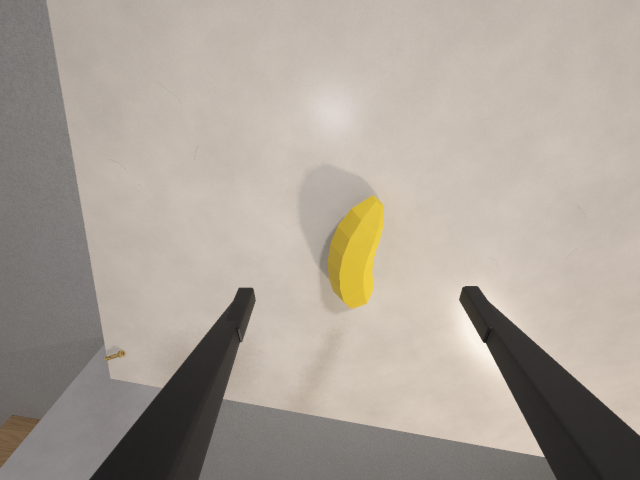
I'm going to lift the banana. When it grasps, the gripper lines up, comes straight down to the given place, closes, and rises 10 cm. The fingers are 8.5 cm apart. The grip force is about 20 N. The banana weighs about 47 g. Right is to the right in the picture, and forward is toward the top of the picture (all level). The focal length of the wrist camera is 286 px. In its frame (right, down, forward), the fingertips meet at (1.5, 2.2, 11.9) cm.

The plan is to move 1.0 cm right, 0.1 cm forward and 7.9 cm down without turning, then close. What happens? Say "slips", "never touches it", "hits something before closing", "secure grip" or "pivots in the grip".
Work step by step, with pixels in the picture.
Open fingertips: (296, 213) and (427, 210)
Their height above the table: 1.5 cm
Way in: clear.
The fingers overlap it by 0.6 cm from their tips.
They meet a corner or a slope.
That's too steep for friction to hold.
Answer: slips

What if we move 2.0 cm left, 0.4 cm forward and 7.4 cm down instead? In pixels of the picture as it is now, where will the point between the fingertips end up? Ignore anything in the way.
(316, 210)

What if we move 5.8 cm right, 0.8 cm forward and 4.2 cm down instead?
(462, 230)

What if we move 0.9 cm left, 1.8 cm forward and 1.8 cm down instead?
(335, 235)

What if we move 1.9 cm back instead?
(353, 326)

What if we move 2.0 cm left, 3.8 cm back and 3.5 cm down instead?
(313, 302)

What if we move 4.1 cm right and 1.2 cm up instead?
(469, 317)

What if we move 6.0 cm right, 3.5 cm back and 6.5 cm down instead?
(435, 271)

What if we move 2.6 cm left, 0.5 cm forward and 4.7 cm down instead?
(302, 228)
